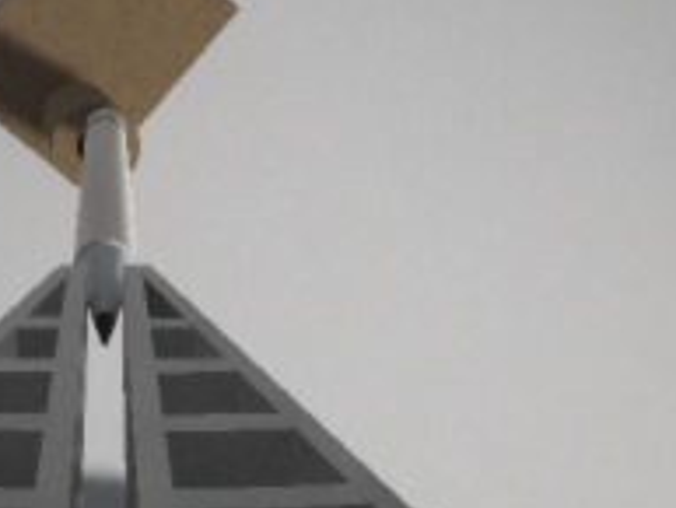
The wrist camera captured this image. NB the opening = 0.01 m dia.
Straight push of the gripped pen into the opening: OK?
No. Swing the gripped pen's back end 6.5° right and 4.1° up in the image, pivoting on its leading end. Shift the gripped pen 2.2 mm left and 5.5 mm down in the image. Then guide it straight in.

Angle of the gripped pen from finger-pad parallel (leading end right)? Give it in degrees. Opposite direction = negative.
0.0
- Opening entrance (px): [96, 147]
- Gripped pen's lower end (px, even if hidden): [105, 126]
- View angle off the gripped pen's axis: 12.8°
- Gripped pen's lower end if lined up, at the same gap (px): [96, 148]
